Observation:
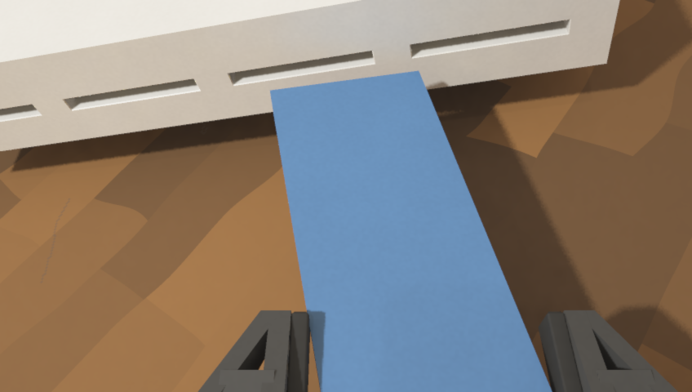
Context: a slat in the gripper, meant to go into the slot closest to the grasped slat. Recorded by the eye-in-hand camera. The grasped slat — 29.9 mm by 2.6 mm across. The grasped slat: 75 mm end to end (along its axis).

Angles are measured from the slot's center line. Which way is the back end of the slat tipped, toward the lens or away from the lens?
Toward the lens

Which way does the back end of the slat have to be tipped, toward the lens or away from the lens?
Away from the lens

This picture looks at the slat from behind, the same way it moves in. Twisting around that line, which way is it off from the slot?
Clockwise.

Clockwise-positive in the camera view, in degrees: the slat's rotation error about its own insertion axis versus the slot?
11°

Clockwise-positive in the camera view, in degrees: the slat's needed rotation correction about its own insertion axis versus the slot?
-11°

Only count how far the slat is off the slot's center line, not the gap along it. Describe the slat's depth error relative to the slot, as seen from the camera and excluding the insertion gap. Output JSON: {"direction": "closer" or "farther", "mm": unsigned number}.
{"direction": "closer", "mm": 2}

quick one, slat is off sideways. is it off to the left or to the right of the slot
to the right

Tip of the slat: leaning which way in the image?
Left
